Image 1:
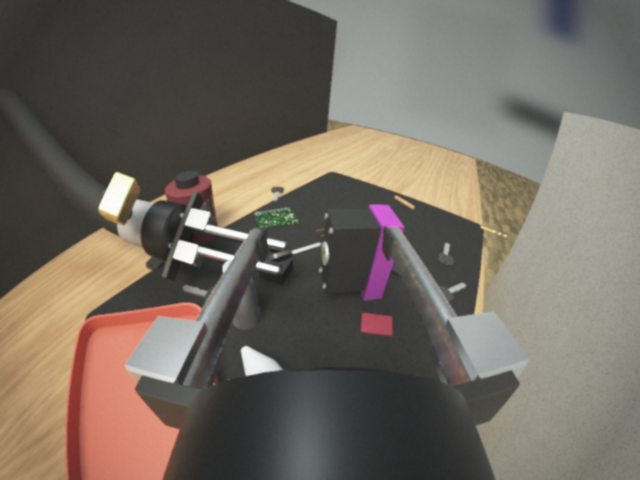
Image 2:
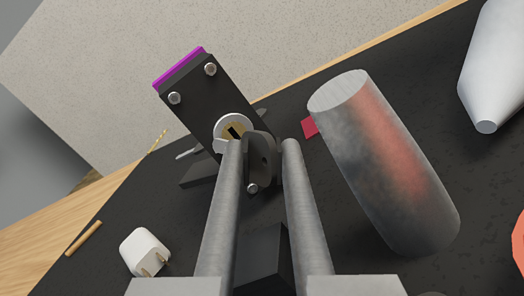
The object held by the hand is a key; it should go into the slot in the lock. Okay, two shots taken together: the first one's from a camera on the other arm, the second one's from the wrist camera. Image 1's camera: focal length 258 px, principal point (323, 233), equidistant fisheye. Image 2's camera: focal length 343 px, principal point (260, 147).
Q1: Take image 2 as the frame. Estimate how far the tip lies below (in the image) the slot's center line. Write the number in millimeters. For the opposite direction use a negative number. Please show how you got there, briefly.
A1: Tip at (214, 145), slot at (234, 134)
Gap along the axis ≈ 0.7 mm
Pushed straight in, it lands at (214, 145)
Its miss has a component of 9.3 px toward the bottom of the picture
Scale that way ≈ 1.75 px/mm
Offset = 9.3 / 1.75 = 5.3 mm
Final answer: 5.3
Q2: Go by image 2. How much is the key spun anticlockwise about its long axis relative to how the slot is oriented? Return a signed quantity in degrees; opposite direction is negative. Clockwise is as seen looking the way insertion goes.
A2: -35
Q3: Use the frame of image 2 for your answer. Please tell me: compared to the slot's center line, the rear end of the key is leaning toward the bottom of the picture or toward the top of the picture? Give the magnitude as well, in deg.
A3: up, 6°
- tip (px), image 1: (321, 244)
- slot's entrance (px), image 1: (323, 254)
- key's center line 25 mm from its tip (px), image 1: (298, 251)
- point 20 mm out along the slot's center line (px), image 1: (303, 254)
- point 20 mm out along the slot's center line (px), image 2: (242, 143)
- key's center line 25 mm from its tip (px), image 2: (237, 151)
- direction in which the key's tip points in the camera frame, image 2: [-0.55, -0.13, 0.82]
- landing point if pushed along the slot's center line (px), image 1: (322, 244)
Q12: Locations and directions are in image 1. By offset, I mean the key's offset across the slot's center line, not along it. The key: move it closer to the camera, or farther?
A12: Closer
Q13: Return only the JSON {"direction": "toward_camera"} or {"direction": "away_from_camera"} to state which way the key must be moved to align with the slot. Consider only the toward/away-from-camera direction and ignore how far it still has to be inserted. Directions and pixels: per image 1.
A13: {"direction": "toward_camera"}
